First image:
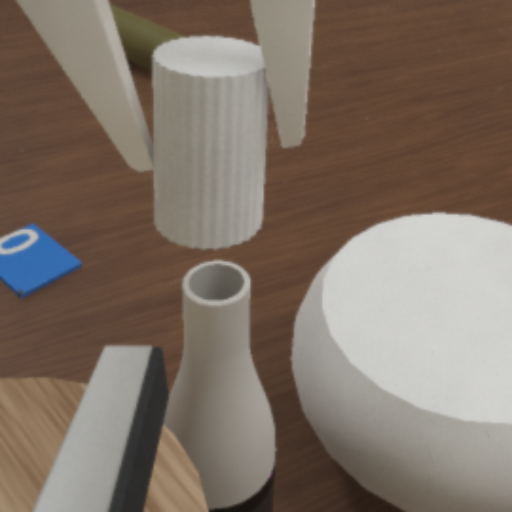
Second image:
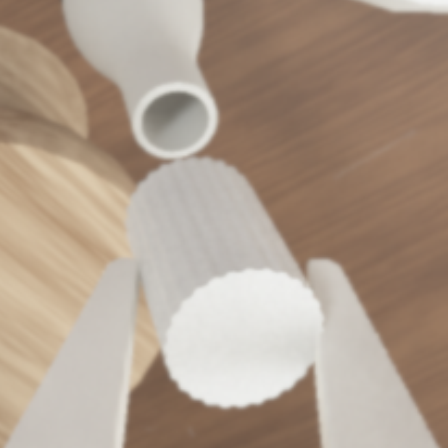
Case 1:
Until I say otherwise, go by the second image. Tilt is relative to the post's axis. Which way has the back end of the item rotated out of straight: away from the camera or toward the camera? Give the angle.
Toward the camera, 5°

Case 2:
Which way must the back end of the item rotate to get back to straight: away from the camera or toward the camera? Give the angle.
Away from the camera, 5°

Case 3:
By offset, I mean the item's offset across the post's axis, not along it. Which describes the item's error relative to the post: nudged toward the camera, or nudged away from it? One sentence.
It's nudged away from the camera.

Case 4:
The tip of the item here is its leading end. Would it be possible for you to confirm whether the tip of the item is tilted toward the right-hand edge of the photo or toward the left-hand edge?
It is tilted toward the left-hand edge.

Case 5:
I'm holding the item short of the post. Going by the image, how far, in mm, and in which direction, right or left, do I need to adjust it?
2.5 mm, right

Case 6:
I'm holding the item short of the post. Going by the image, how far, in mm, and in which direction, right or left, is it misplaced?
2.5 mm, left
